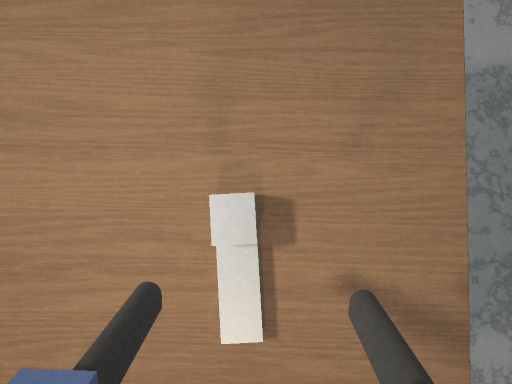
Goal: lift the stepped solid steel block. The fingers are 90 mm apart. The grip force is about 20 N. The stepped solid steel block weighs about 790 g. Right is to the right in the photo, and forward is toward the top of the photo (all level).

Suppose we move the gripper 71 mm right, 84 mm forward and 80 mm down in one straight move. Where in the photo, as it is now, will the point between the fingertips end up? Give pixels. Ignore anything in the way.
(347, 156)

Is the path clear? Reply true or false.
true
